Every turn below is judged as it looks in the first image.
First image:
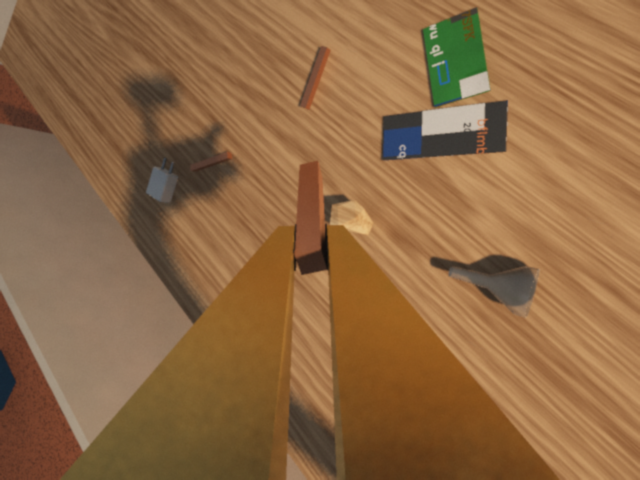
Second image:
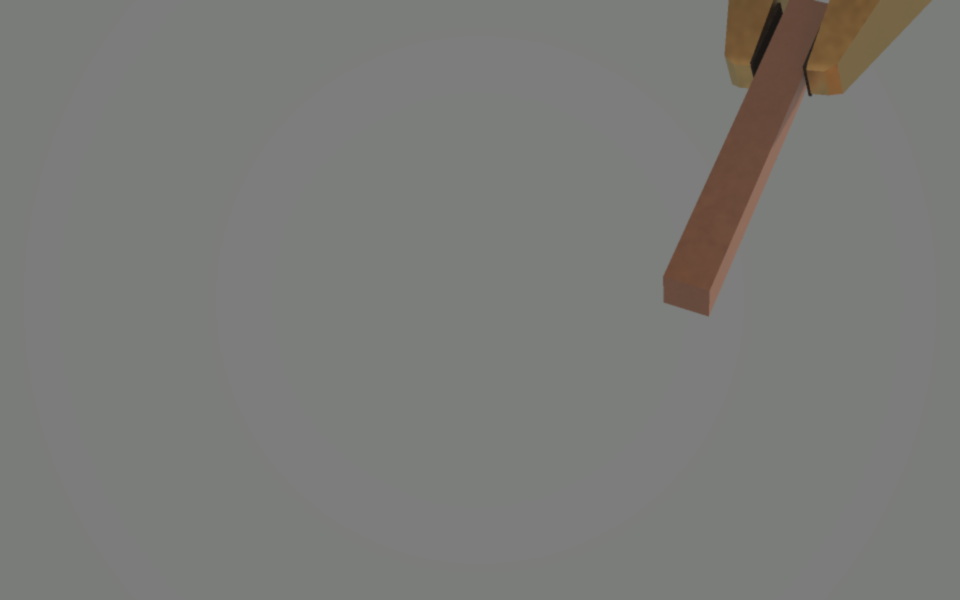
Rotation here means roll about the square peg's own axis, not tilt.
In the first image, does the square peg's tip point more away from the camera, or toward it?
Away
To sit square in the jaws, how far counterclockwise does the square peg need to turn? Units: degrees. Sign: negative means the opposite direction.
-13
